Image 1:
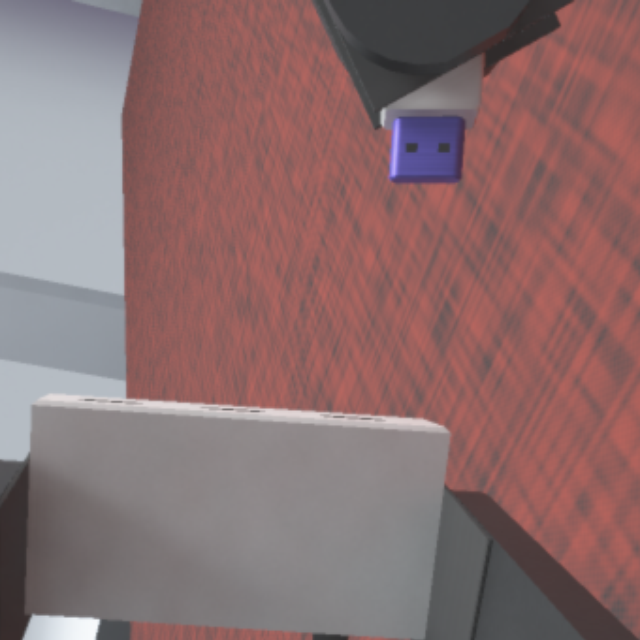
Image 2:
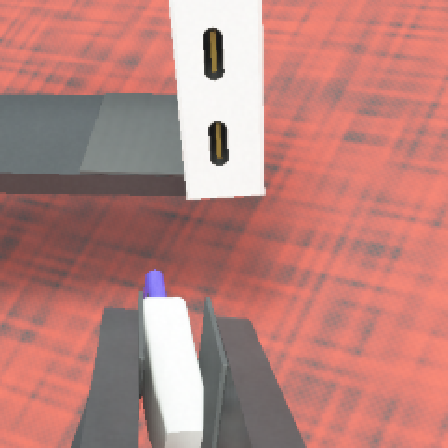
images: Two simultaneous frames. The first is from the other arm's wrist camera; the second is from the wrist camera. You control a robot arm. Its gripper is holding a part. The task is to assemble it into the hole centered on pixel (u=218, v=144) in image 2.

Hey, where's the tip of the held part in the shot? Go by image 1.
[425, 180]
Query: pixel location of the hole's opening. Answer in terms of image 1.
[353, 417]
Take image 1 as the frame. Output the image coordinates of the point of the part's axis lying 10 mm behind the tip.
[431, 93]
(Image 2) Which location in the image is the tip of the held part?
[152, 289]
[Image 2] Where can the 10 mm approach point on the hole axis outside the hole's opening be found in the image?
[218, 184]
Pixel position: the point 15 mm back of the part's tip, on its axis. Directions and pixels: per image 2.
[166, 365]
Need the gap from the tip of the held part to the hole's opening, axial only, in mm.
29
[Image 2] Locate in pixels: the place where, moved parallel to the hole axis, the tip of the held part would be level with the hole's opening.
[159, 166]
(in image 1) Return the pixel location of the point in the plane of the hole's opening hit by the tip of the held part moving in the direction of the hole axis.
[396, 426]
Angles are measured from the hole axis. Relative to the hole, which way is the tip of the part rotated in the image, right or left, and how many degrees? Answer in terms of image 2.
Left, 10 degrees
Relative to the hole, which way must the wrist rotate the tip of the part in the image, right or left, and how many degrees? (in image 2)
Right, 10 degrees
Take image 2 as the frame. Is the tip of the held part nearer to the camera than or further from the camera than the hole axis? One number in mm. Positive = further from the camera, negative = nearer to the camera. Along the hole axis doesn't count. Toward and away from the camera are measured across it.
5
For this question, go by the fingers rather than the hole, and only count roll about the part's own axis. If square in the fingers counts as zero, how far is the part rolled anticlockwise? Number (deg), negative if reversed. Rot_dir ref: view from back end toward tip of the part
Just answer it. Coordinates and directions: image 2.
0
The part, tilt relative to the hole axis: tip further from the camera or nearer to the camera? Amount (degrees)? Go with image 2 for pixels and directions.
1 degree further
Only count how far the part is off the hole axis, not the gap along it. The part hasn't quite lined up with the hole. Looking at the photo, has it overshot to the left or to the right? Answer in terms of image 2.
It has overshot to the left.
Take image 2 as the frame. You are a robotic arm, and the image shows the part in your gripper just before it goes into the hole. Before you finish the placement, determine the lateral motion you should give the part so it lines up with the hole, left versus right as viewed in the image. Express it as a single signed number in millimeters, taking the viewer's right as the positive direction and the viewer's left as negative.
+10 mm
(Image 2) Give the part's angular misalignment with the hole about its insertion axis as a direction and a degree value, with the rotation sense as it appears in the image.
clockwise 11 deg
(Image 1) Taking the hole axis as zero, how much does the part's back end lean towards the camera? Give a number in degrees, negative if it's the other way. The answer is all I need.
-10
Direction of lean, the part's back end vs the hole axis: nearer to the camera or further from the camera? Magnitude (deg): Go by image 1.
10 degrees further
